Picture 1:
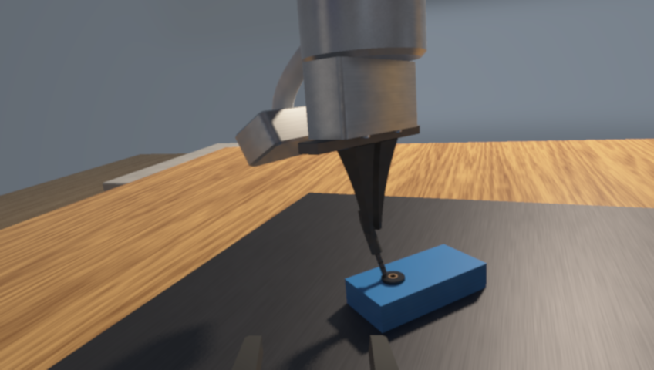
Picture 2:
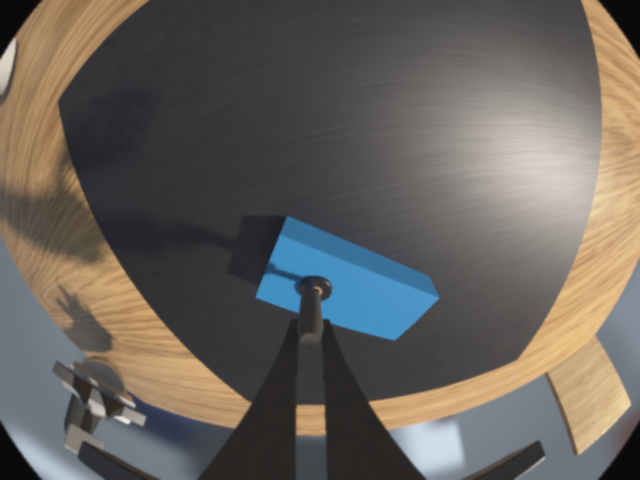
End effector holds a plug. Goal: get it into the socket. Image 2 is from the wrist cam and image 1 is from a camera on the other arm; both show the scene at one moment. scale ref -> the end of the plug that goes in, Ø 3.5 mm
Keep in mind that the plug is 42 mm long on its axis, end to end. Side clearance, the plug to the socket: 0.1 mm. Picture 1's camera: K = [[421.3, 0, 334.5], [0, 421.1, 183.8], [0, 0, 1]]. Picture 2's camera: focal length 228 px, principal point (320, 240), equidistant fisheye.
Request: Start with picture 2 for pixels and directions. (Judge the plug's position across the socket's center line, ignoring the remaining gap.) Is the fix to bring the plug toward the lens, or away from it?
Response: Away from the lens, 4.1 mm.
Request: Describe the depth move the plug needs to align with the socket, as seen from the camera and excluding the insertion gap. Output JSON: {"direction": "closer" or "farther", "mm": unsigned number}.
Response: {"direction": "farther", "mm": 4.1}
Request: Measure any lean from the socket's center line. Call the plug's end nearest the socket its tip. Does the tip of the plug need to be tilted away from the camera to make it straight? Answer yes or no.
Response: no
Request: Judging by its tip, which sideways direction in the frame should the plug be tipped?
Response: Right
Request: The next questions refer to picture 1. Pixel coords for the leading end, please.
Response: (385, 274)
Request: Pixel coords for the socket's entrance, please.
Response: (392, 276)
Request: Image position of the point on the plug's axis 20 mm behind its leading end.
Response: (373, 243)
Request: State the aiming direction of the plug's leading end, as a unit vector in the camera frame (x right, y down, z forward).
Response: [0.34, 0.94, -0.04]
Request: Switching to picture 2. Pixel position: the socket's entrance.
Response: (315, 291)
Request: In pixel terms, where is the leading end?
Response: (310, 284)
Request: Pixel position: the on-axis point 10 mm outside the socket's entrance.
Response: (313, 308)
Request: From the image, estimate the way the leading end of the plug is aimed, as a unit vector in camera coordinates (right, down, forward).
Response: [-0.03, -0.15, 0.99]
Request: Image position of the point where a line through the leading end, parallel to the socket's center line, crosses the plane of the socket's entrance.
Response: (310, 283)
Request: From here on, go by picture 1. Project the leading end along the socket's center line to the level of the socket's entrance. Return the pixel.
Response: (385, 275)
